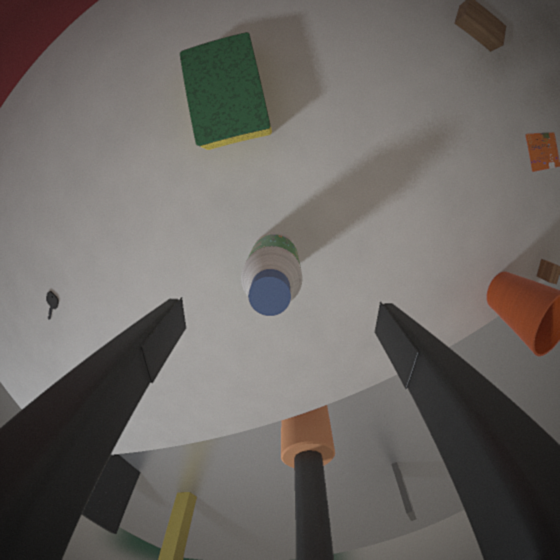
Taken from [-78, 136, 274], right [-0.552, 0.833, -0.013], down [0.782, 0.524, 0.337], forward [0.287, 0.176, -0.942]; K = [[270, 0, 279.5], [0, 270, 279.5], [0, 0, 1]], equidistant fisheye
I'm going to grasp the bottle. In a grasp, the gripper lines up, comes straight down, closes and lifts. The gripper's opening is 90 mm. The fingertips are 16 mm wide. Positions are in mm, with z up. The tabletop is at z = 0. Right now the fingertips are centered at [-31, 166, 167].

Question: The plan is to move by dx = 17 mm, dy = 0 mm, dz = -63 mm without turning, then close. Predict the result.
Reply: It's held firmly, and lifts cleanly.

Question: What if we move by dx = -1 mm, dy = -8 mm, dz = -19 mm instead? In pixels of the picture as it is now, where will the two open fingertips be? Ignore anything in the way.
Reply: [183, 288] and [355, 292]

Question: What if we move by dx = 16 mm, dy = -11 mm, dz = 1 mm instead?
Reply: [153, 325] and [339, 333]
